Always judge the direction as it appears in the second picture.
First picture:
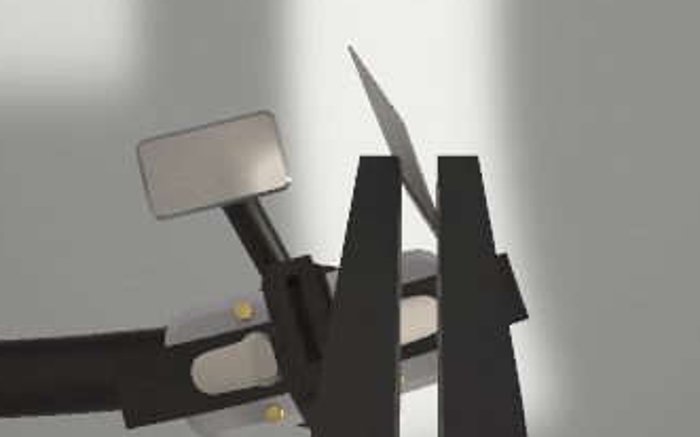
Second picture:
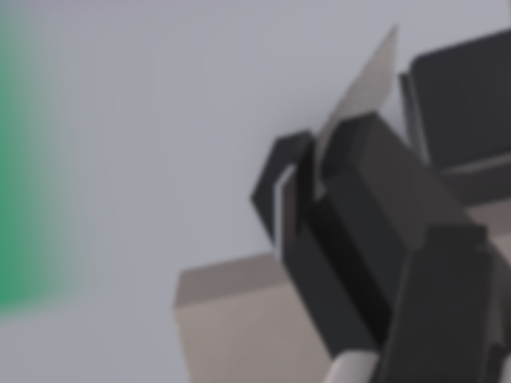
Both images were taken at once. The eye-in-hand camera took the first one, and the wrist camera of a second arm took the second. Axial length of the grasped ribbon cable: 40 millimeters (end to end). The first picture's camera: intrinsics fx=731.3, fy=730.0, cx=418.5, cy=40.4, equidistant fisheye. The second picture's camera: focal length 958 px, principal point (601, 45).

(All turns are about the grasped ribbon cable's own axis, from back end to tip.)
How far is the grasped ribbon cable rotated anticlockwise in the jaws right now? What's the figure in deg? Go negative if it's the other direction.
-30
